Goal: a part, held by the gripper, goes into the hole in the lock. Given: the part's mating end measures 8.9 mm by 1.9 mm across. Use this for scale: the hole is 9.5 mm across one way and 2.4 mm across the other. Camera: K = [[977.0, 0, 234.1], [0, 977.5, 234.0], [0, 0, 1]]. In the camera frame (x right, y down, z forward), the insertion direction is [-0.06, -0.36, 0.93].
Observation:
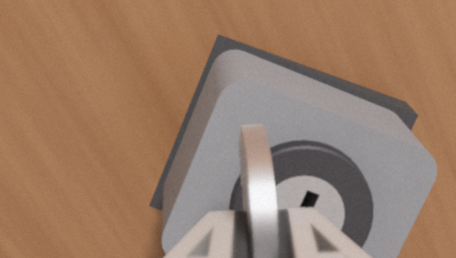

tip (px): (244,152)
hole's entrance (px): (302,216)
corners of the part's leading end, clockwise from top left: (238,145), (250,144), (250,160), (239,161)
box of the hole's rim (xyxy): [285, 189, 319, 241]
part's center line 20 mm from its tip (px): (252,197)
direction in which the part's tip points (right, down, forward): [-0.05, -0.39, 0.92]
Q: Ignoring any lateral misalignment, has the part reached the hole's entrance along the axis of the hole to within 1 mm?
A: no
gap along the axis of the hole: 10.6 mm
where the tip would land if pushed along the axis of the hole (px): (240,135)
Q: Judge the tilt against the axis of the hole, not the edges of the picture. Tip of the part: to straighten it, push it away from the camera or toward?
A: Away
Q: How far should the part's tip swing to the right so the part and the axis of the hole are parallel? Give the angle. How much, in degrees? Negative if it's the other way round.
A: -1
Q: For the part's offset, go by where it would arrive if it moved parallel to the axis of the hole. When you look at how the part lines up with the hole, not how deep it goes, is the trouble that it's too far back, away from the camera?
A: No
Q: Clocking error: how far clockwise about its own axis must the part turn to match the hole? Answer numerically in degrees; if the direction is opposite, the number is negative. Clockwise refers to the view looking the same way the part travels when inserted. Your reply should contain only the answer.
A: 25
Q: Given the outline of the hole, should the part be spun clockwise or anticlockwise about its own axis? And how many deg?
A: 25 degrees clockwise
